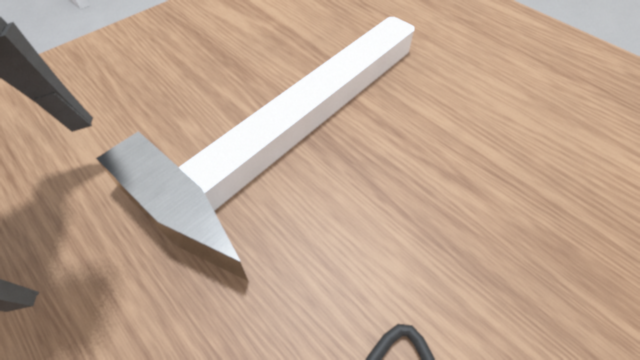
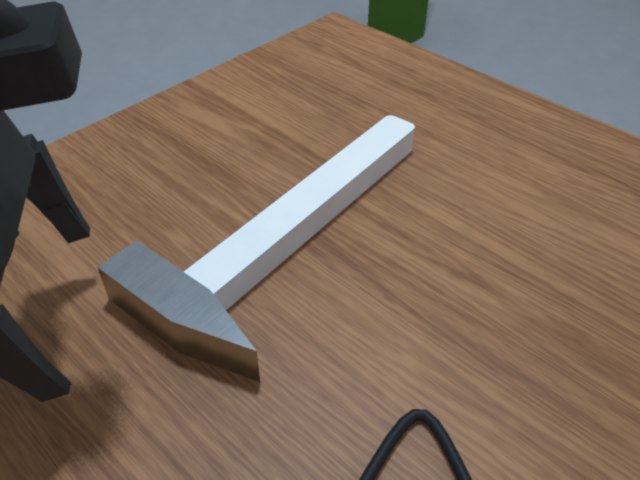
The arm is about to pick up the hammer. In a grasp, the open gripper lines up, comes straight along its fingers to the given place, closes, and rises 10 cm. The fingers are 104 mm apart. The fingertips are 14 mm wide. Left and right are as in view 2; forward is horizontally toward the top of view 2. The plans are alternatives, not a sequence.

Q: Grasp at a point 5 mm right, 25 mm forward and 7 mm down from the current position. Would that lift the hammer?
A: No.

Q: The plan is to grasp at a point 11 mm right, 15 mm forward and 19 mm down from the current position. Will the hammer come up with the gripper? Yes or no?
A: No

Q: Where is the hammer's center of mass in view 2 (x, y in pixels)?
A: (191, 291)

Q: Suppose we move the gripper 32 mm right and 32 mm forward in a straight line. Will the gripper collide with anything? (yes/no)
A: no
